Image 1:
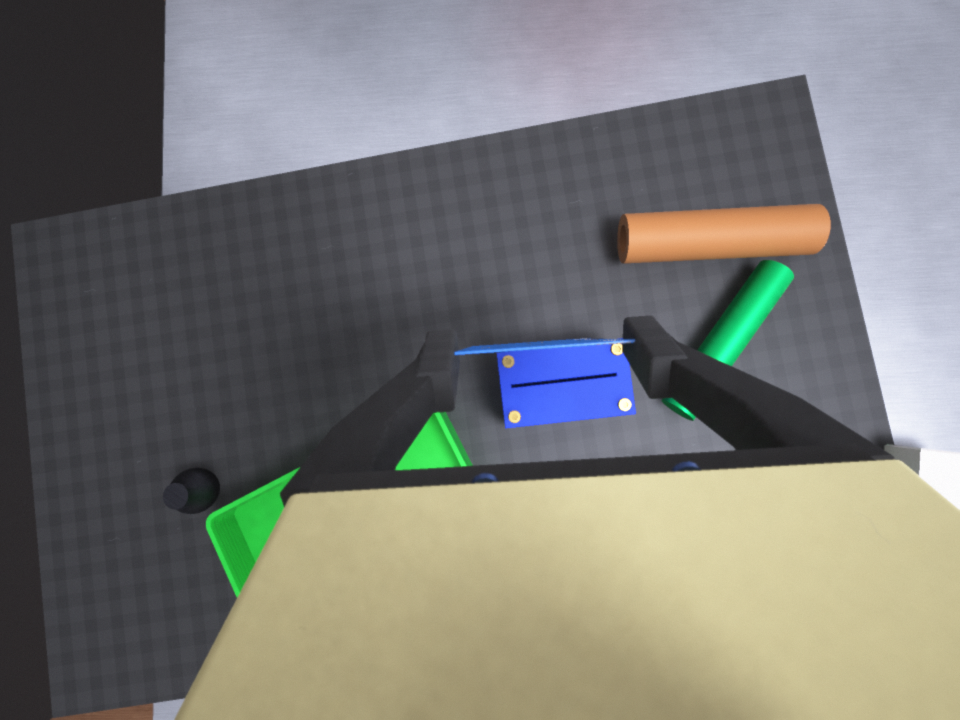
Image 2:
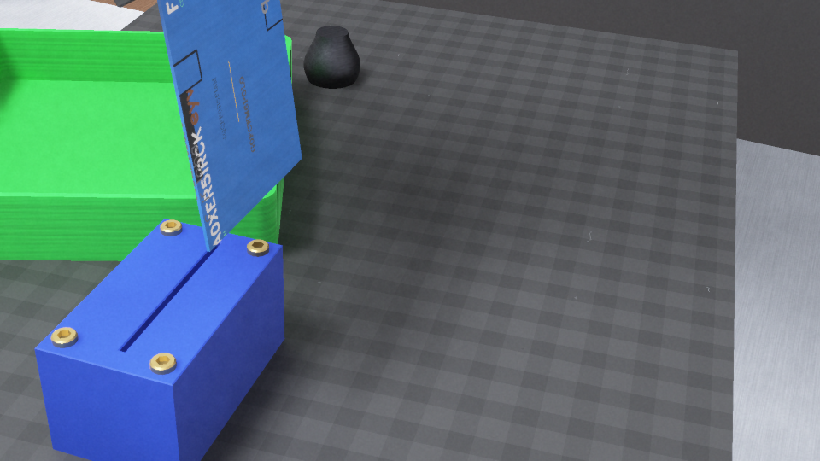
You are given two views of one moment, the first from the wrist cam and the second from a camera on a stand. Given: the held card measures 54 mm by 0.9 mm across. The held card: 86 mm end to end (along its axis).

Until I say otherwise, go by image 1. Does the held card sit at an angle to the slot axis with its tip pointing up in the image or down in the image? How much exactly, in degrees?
up, 7°
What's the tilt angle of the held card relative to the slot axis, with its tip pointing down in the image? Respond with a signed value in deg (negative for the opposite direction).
-7
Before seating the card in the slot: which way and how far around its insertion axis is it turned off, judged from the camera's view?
clockwise 3°
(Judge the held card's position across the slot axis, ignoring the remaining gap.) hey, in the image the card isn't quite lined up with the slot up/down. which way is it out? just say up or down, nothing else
up
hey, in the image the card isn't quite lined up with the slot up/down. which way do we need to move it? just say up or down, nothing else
down
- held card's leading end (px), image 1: (529,343)
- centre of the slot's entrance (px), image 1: (563,380)
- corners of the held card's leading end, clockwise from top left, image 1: (475,345), (583,338), (583,340), (475,347)
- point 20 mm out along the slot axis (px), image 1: (568,378)
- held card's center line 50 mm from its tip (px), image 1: (536,345)
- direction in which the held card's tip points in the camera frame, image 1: [0.04, -0.05, 1.00]
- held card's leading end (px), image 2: (258,202)
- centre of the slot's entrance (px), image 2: (173,292)
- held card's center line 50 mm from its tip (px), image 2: (229,29)
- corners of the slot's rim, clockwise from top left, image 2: (214,242), (220,243), (126,349), (120,348)
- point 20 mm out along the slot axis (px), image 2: (168,232)
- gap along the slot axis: 24.4 mm
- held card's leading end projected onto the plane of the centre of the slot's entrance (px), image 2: (260,274)
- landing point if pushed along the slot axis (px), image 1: (527,348)
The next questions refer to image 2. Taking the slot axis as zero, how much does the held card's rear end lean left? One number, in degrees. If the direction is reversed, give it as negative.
6
